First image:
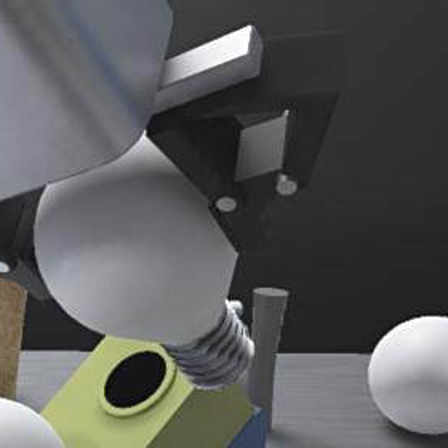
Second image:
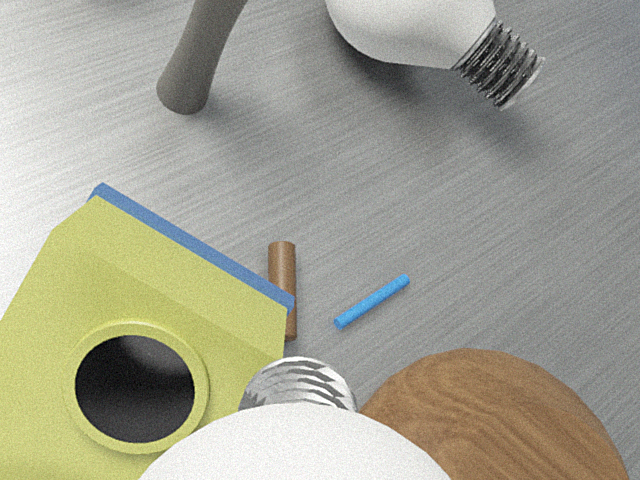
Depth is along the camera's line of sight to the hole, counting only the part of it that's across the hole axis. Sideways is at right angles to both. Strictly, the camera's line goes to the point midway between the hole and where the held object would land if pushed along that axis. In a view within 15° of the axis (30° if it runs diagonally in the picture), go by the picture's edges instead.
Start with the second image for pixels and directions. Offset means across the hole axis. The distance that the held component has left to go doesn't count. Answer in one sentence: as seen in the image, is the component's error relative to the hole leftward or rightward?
Its error is rightward.
